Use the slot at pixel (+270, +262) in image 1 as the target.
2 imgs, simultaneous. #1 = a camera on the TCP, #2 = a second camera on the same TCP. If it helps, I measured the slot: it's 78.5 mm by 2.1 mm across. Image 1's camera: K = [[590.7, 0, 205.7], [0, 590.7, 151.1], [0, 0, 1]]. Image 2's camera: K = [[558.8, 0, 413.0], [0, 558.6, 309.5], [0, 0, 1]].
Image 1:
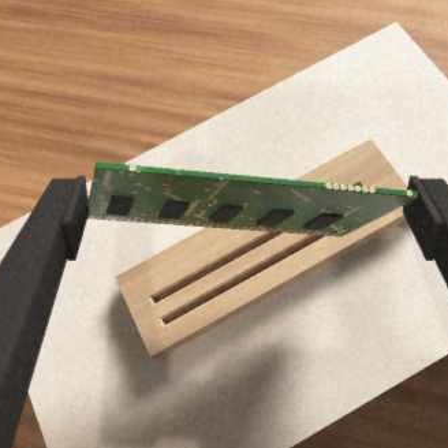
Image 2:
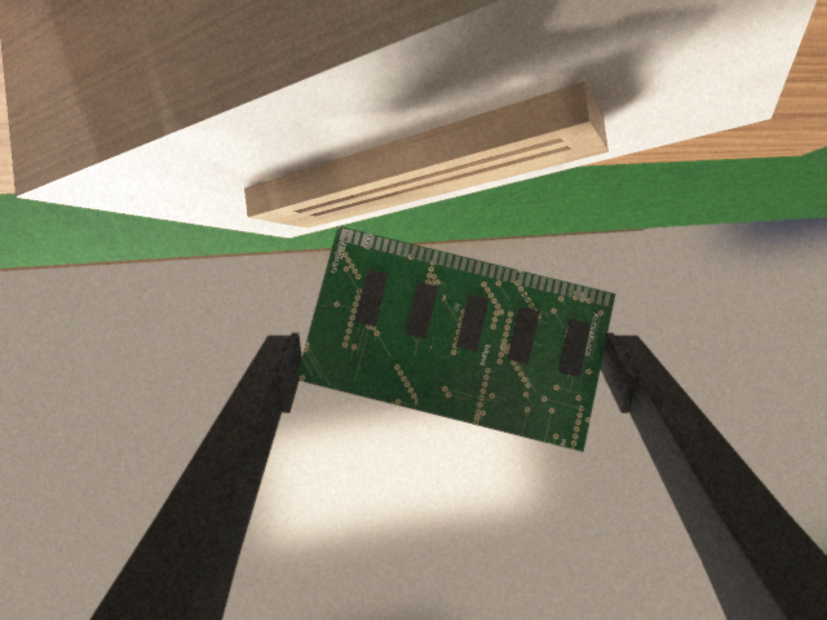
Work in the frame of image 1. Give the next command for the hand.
Swing the gripped module's back end 20° left and 9° away from the camera, pivoting on its leading end. Turn it 28° counterclockwise, as seen from its back end. Shift the gripped module 1.3 cm right and 0.8 cm towards the camera. Then guide it straight in.
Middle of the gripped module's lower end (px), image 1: (219, 225)
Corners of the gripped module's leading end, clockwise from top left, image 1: (91, 213), (335, 231), (335, 236), (90, 219)
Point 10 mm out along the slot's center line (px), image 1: (269, 253)
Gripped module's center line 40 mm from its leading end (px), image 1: (263, 185)
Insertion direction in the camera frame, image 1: [0.13, 0.44, 0.89]
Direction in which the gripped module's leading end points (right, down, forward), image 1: [-0.24, 0.35, 0.90]
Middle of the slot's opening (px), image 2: (413, 180)
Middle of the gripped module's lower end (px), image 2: (475, 259)
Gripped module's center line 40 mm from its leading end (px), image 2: (441, 403)
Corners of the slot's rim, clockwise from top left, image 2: (299, 210), (554, 140), (556, 142), (303, 211)
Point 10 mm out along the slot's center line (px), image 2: (418, 217)
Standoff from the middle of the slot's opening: 2.3 cm
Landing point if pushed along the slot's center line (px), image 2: (464, 179)
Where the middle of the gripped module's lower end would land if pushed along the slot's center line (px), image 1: (226, 248)
